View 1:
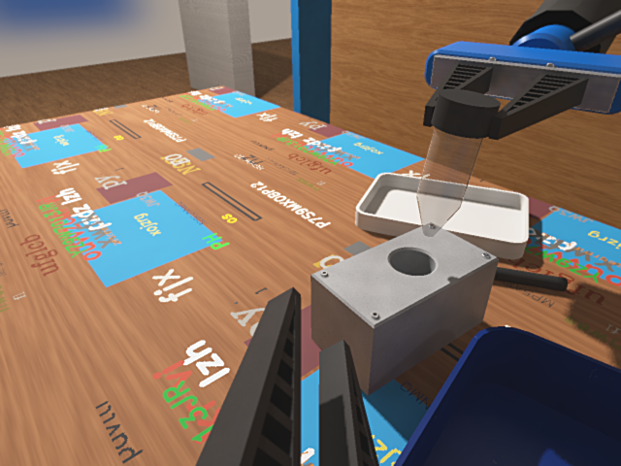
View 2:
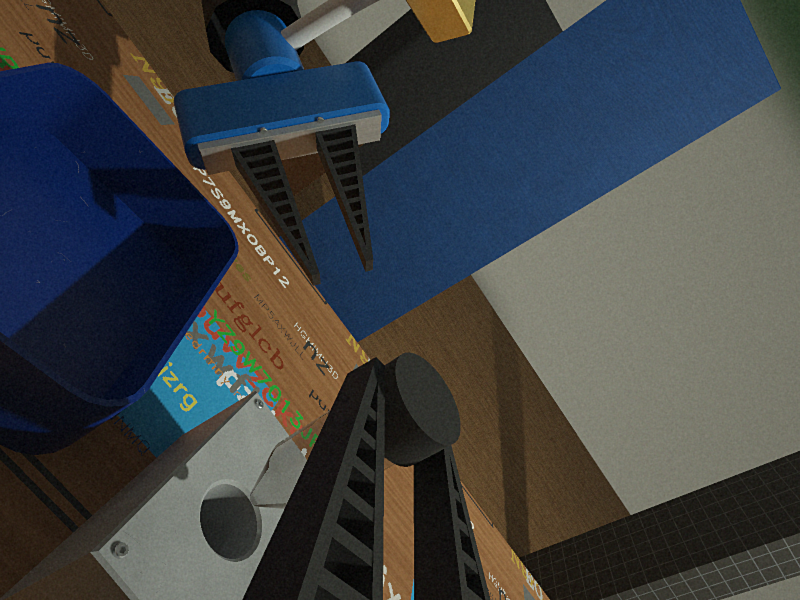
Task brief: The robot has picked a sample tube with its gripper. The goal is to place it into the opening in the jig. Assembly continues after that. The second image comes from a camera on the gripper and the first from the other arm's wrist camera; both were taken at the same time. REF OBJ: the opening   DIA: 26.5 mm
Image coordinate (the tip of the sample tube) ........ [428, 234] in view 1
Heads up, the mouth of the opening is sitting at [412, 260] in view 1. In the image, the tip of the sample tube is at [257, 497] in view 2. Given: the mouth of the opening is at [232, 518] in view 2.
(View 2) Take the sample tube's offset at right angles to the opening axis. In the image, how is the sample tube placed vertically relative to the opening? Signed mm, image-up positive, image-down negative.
+2.5 mm
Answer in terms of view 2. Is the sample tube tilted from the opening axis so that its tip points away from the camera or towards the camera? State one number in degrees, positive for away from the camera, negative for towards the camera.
6
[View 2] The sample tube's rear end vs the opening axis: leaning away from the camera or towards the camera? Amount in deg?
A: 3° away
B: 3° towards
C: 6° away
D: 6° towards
D
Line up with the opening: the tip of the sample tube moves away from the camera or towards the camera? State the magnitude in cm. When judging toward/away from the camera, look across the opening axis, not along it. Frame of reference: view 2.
0.60 cm away
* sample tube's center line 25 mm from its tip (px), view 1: [440, 194]
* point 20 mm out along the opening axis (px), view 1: [416, 231]
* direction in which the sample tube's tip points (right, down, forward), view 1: [-0.11, 0.84, 0.53]
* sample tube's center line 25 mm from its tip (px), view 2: [306, 469]
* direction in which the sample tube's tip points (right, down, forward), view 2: [-0.75, 0.53, 0.41]
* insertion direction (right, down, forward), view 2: [-0.81, 0.50, 0.31]
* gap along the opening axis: 1.90 cm
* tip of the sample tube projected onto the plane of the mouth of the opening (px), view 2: [218, 517]
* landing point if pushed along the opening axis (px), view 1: [424, 261]
